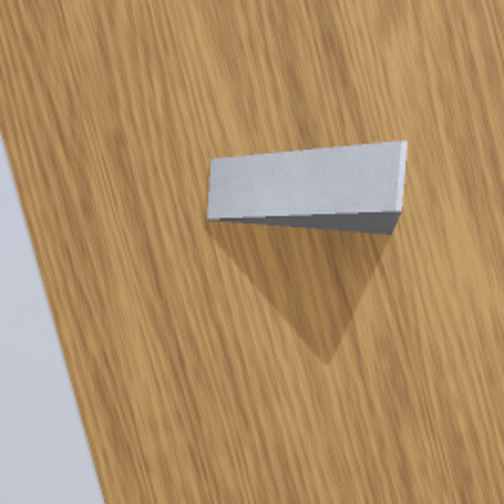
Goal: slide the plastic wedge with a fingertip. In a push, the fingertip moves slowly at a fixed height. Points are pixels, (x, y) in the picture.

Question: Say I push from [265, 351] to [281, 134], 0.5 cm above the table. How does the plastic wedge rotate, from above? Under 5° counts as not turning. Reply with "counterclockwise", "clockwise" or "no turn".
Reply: clockwise
